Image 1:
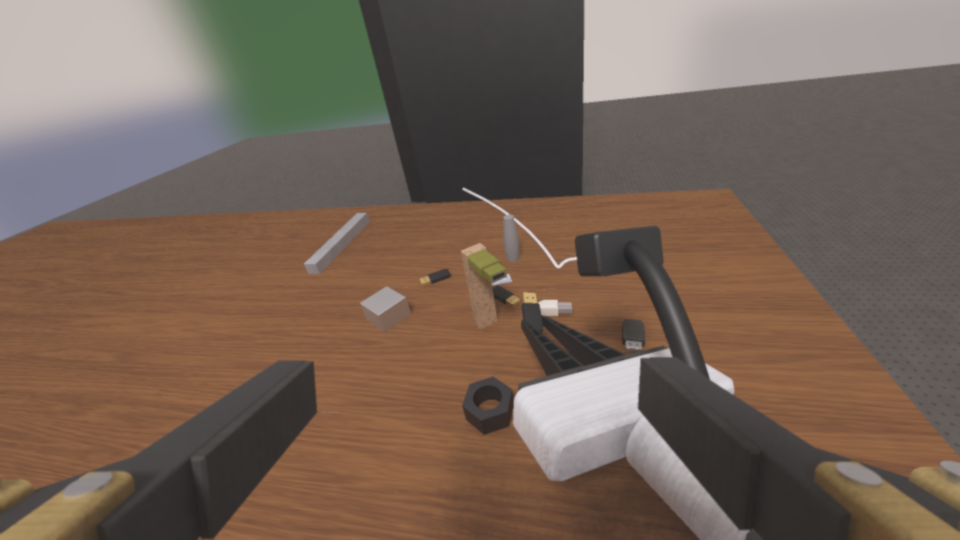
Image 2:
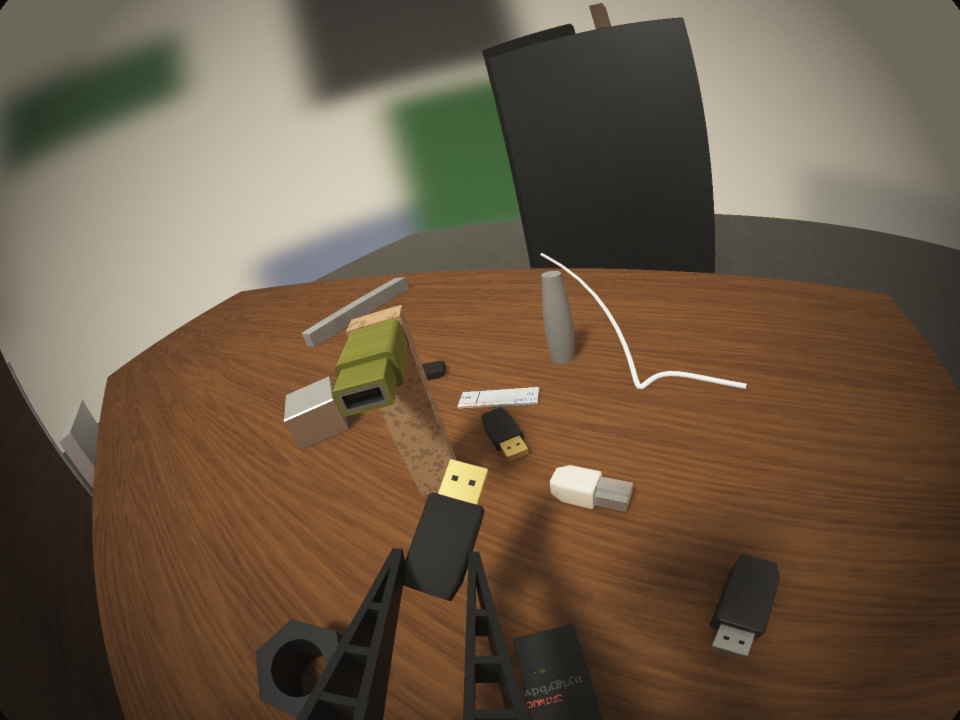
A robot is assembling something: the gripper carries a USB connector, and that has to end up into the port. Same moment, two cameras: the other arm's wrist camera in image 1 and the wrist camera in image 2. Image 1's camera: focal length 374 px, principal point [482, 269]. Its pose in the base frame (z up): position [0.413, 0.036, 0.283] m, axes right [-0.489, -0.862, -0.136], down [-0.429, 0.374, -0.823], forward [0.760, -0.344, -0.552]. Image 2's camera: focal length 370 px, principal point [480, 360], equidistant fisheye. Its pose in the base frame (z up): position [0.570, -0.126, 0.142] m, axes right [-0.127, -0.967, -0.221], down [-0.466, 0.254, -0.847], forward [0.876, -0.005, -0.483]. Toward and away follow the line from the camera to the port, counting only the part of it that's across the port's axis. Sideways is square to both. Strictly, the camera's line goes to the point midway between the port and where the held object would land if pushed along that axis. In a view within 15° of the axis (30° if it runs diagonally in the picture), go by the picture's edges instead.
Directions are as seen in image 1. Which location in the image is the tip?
[528, 294]

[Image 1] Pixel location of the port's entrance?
[498, 276]

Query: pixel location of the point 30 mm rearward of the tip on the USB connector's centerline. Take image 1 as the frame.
[532, 321]

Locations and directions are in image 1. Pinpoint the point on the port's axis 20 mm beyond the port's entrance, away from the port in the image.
[510, 286]

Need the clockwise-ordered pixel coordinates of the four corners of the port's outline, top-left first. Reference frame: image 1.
[492, 276], [504, 271], [504, 275], [493, 280]

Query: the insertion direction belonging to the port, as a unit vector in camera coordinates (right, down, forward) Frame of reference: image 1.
[-0.49, -0.43, 0.76]

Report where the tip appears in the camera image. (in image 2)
[469, 466]

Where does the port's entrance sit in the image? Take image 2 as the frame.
[362, 398]

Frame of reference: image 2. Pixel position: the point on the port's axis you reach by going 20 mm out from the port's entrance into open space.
[352, 442]

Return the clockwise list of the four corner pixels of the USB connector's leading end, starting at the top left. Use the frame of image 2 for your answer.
[450, 458], [488, 468], [488, 473], [451, 463]

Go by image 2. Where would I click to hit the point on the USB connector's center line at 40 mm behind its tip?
[427, 591]

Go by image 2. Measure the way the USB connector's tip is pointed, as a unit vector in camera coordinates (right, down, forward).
[0.28, -0.77, 0.58]

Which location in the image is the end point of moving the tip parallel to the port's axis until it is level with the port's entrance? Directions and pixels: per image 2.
[466, 447]

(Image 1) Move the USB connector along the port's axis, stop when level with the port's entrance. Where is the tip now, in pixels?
[523, 289]

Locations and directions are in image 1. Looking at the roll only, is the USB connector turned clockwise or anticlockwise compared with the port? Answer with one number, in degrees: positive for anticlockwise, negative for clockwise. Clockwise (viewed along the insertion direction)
-13.4

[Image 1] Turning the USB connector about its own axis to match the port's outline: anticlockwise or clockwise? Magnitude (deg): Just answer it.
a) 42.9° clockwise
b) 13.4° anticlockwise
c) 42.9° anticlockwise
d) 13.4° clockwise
b

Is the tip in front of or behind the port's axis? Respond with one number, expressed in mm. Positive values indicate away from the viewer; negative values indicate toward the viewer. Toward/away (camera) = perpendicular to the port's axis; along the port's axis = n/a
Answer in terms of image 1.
37

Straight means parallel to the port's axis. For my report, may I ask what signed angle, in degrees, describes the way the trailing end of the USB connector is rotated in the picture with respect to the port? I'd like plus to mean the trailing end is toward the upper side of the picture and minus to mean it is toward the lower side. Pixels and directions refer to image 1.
-34.0°
